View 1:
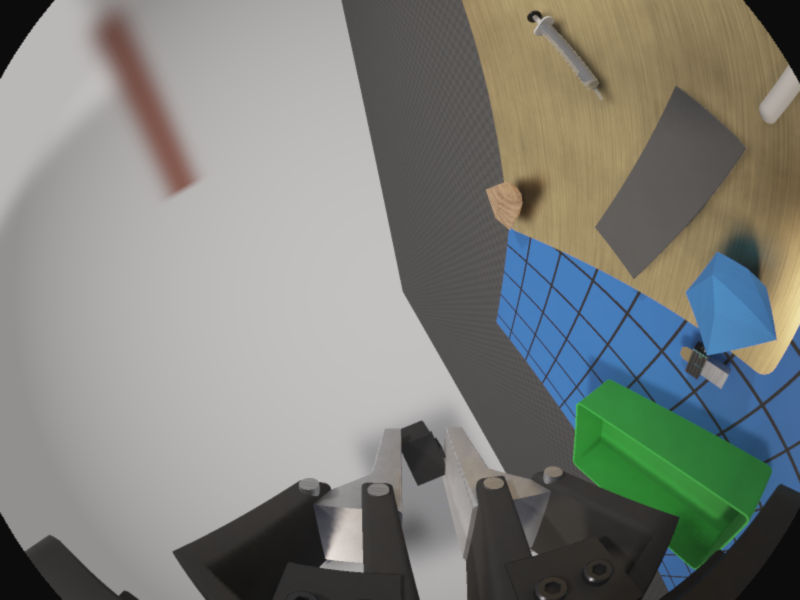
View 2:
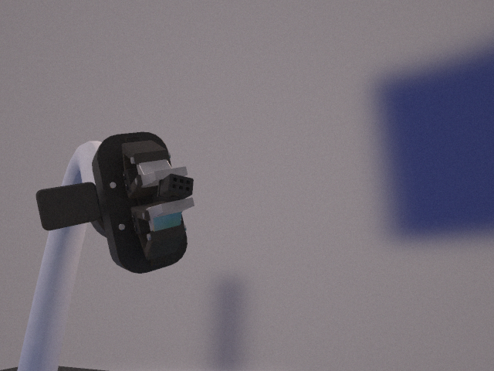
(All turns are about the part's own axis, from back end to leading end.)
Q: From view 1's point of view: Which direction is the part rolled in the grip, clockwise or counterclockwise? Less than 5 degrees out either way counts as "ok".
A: Counterclockwise
